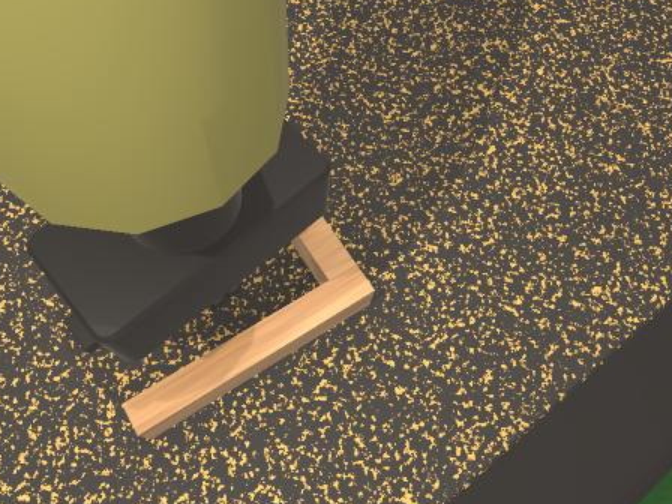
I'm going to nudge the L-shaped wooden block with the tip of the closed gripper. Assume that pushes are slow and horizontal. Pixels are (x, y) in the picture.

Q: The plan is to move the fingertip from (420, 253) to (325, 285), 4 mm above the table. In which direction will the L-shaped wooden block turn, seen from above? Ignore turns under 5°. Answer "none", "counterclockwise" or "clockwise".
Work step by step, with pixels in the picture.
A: In the picture, it goes mostly left.
The center of mass is at (274, 300). Projected to the push's height, it's at (274, 305).
The push's line passes through the center of mass.
Pushing left, through the center of mass, slides it with almost no turn.
Answer: none
